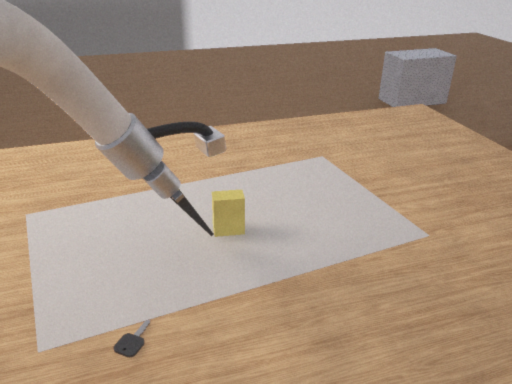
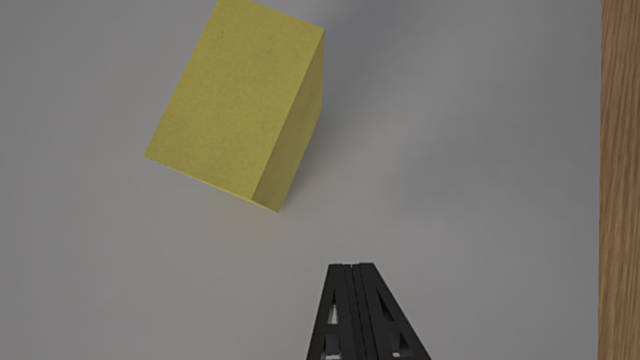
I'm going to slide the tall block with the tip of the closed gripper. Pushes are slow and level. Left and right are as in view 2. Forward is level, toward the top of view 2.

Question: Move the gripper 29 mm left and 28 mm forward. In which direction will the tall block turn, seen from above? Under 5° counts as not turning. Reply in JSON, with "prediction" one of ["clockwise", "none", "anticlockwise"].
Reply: {"prediction": "clockwise"}
